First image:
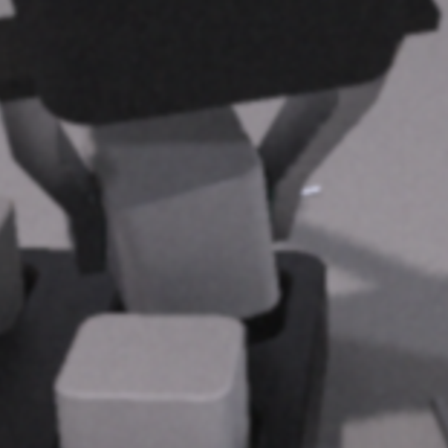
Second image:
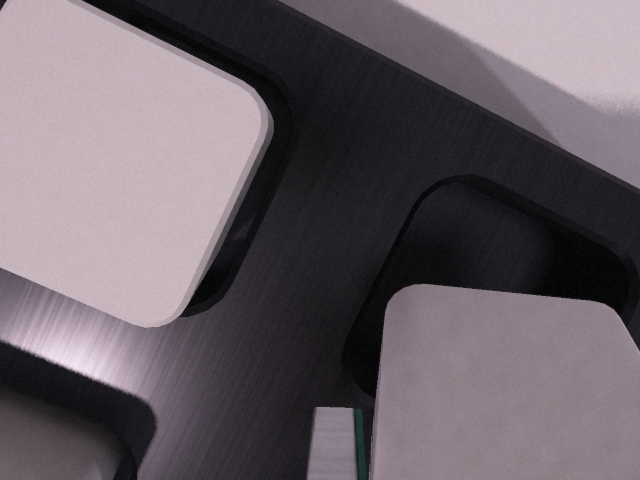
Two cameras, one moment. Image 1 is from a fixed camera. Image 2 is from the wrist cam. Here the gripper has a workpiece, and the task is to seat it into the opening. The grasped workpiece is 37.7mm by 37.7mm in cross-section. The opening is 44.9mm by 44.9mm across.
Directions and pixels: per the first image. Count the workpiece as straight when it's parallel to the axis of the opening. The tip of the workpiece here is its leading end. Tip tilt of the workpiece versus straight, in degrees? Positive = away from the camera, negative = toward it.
+19°
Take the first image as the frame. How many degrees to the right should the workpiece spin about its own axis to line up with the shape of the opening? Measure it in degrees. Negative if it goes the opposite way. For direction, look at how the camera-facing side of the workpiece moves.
-23
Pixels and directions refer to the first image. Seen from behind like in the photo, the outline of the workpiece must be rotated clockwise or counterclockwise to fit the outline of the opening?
clockwise
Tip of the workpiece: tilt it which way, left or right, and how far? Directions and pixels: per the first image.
5° to the left
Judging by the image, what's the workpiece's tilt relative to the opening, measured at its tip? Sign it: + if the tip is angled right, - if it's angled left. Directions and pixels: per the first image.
5°
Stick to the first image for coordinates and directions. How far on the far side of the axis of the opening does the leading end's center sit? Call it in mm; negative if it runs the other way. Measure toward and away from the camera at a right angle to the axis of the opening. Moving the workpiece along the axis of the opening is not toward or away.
-8.0
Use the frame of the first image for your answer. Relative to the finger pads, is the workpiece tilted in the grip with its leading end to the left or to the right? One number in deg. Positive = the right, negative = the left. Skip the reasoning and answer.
8
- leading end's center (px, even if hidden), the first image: [192, 280]
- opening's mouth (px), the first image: [199, 302]
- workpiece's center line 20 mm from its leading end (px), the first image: [182, 223]
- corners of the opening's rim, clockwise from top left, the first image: [130, 265], [291, 266], [276, 343], [100, 340]
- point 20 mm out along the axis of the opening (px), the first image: [195, 232]
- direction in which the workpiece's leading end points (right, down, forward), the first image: [0.16, 0.72, 0.68]
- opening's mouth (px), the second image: [491, 325]
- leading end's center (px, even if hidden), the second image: [487, 384]
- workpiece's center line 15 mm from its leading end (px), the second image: [499, 447]
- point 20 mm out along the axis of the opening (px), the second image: [534, 364]
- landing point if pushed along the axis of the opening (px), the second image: [470, 363]
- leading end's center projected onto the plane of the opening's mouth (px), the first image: [194, 315]
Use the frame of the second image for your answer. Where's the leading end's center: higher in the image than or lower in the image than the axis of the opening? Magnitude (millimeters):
lower, 7.2 mm
